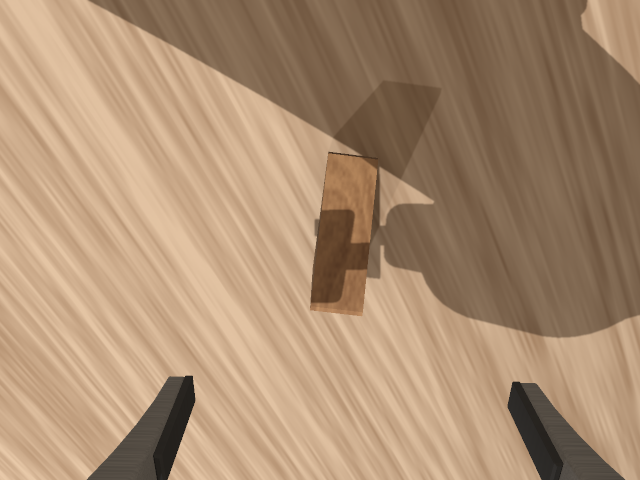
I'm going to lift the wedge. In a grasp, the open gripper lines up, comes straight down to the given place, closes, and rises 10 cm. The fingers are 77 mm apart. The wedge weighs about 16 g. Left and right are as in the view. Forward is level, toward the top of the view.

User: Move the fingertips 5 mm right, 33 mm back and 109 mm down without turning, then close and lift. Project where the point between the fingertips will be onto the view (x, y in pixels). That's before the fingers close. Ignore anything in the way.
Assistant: (350, 289)

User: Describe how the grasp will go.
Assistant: It slips out as the fingers close.

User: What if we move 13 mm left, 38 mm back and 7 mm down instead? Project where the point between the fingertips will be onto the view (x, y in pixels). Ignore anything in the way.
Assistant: (301, 475)

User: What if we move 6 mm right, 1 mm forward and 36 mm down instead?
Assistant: (364, 310)

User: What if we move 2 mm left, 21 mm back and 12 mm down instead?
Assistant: (340, 420)
